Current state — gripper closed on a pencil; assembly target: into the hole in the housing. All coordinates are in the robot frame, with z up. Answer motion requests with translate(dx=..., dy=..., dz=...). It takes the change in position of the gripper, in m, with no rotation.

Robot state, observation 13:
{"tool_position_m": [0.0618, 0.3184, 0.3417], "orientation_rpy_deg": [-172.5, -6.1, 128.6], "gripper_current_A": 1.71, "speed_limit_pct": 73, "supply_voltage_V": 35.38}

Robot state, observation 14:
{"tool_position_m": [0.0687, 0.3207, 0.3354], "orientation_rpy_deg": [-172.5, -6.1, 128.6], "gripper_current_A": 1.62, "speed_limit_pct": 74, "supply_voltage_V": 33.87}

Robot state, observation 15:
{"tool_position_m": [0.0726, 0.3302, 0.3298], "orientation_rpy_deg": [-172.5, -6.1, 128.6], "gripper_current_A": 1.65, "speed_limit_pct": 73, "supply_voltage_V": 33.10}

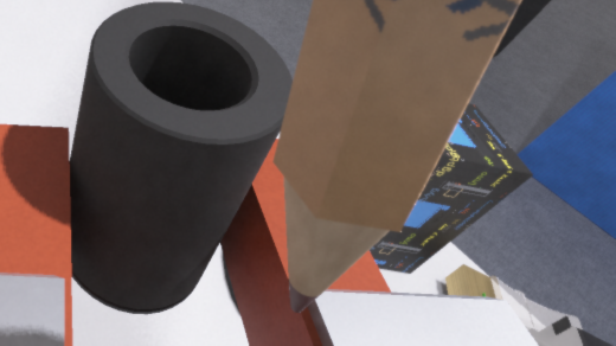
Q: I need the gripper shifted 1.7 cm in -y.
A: translate(dx=0.0000, dy=-0.0170, dz=0.0000)

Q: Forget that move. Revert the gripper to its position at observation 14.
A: translate(dx=-0.0039, dy=-0.0095, dz=0.0056)
